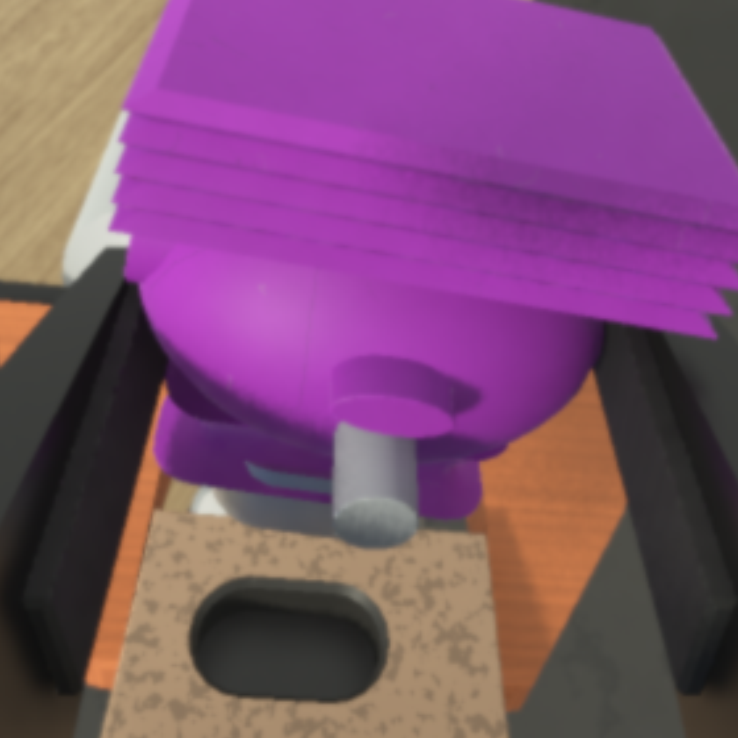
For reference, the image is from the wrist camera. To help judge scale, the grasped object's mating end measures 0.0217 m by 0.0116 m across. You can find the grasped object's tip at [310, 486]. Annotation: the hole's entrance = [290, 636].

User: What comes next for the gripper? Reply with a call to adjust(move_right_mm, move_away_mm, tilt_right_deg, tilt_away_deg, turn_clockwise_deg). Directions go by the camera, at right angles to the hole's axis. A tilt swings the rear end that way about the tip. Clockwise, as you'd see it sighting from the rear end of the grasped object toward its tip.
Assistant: adjust(0.0, -0.1, -7, 0, 1)
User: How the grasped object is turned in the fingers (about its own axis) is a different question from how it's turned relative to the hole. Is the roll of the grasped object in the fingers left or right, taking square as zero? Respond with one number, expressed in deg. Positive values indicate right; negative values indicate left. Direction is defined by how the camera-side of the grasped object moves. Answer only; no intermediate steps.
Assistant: 1
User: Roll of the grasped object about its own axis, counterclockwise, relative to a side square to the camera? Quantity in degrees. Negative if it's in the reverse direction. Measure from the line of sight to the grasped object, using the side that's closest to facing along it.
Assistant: 13
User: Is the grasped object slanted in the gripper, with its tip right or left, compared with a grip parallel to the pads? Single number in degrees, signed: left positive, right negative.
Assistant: 14
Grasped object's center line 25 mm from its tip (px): [366, 318]
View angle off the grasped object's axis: 36°
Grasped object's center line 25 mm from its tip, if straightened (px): [332, 313]
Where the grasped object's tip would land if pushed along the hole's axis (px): [290, 635]
